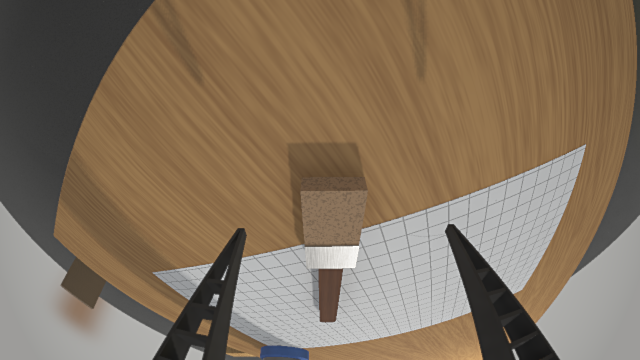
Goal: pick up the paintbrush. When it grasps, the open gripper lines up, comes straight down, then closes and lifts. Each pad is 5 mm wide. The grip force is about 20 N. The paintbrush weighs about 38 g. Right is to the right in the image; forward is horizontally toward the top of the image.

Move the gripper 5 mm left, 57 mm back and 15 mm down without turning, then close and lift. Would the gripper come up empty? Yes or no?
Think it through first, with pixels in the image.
Open fingertips: [261, 269] and [402, 266]
Their height above the table: 21 mm
Way in: clear.
Between the pads: nothing. They close 8 mm short of it.
Answer: Yes
